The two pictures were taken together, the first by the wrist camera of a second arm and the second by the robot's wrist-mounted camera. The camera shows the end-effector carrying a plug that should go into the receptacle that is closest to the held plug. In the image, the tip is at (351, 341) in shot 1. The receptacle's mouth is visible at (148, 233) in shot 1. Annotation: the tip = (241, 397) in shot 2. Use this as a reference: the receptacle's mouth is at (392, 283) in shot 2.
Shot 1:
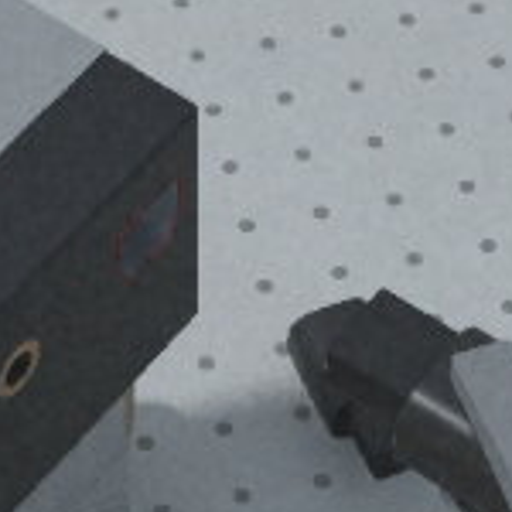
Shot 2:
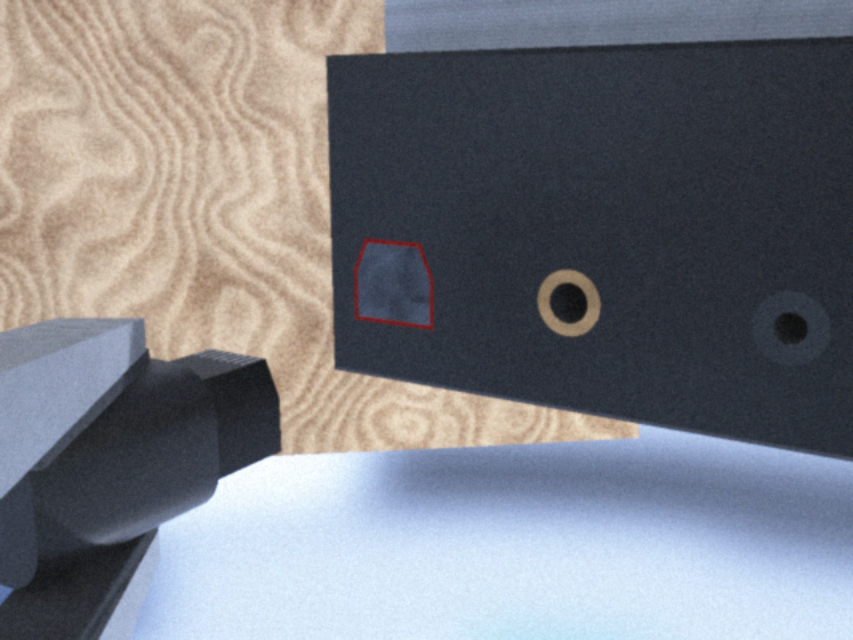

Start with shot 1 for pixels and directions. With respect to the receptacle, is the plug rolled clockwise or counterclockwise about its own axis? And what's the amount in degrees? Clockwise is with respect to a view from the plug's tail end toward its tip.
0°

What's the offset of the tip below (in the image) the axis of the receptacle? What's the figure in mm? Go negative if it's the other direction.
-2.0

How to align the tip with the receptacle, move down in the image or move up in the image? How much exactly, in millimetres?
2.0 mm down

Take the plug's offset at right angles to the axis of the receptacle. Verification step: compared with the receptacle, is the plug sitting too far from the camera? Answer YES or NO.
NO

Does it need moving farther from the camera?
Yes.
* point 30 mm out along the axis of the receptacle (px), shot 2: (262, 319)
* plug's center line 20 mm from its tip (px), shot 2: (112, 444)
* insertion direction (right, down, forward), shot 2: [0.54, -0.19, 0.82]
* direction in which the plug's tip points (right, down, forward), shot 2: [0.54, -0.19, 0.82]
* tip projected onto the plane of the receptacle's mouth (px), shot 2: (407, 336)
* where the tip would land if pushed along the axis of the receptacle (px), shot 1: (136, 209)

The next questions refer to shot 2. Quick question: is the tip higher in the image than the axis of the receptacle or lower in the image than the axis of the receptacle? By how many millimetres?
8.7 mm lower
